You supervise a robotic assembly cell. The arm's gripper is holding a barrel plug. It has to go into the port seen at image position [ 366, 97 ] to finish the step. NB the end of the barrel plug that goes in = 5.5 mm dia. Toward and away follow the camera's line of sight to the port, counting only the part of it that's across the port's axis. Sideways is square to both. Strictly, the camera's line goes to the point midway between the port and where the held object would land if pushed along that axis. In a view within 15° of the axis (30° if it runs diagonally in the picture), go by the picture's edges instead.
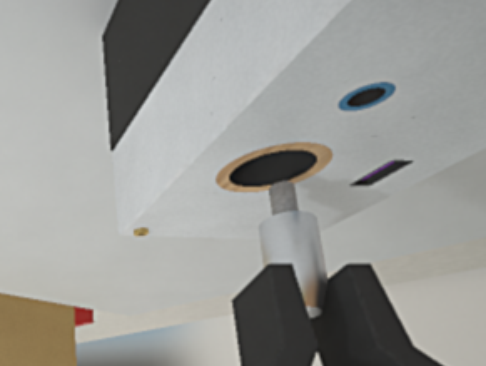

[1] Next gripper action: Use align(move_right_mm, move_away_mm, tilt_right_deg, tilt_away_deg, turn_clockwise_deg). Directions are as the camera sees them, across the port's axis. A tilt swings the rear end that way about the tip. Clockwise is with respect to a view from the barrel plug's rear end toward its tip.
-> align(17.4, -21.4, 0, 10, 0)
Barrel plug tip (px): (281, 185)
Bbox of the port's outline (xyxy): [346, 87, 386, 106]
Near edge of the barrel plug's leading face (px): (279, 181)
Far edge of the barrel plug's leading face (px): (282, 189)
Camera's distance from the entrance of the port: 13.1 cm
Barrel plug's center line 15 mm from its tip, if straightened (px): (290, 243)
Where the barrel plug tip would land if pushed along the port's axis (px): (278, 167)
